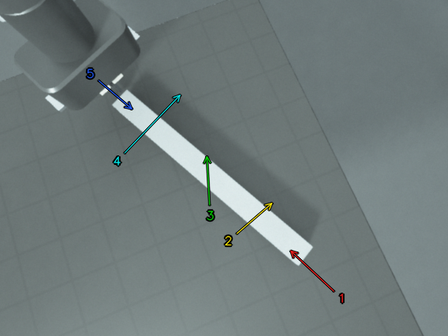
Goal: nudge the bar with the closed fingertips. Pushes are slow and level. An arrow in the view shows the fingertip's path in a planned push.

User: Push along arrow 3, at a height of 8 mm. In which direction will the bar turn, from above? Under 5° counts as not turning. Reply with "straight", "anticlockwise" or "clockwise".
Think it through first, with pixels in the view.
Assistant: The push goes from (209, 205) to (206, 156).
In the view, it goes mostly up.
The center of mass is at (209, 174).
The push's line passes through the center of mass.
Pushing up, through the center of mass, slides it with almost no turn.
Answer: straight
